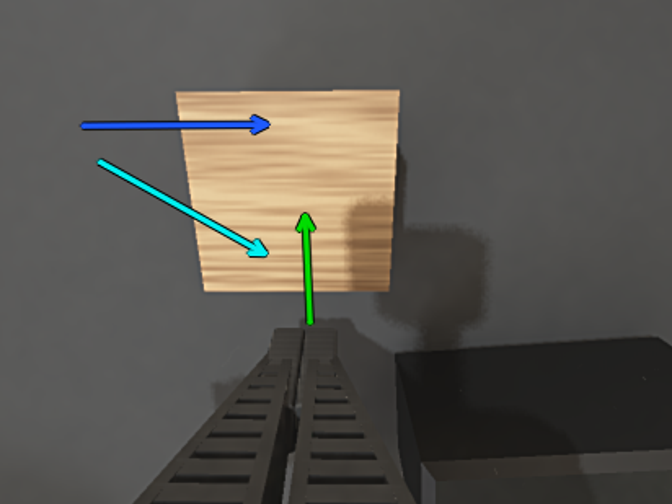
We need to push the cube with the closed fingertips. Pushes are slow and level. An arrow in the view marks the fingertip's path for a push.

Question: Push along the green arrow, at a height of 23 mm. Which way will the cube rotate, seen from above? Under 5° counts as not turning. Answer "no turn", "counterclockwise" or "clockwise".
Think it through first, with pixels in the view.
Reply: The push goes from (310, 322) to (305, 216).
In the view, it goes mostly up.
The center of mass is at (302, 181).
The push's line passes through the center of mass.
Pushing up, through the center of mass, slides it with almost no turn.
Answer: no turn
